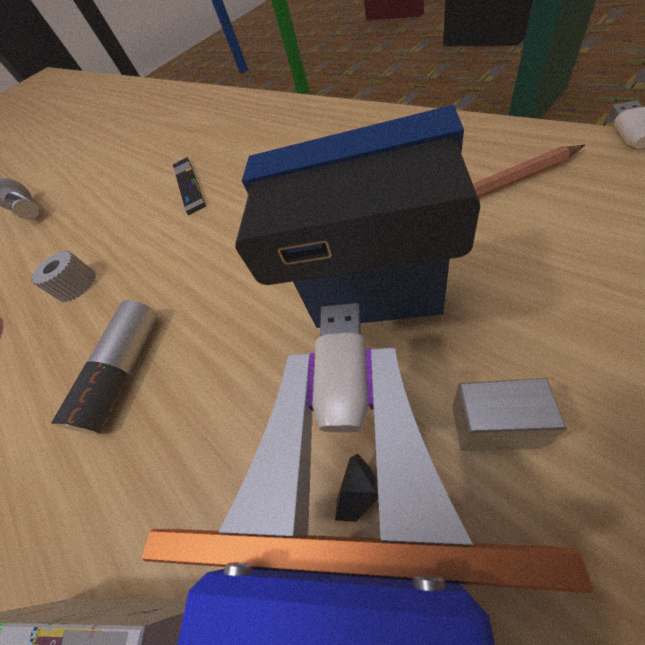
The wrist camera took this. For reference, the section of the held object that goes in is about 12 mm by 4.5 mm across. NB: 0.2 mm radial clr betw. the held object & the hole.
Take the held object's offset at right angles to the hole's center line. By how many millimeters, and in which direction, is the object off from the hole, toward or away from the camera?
22.5 mm away from the camera
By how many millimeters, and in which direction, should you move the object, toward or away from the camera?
22.5 mm toward the camera
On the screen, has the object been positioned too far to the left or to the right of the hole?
It has been positioned too far to the right.
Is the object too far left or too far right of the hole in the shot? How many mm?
Right, 11.1 mm
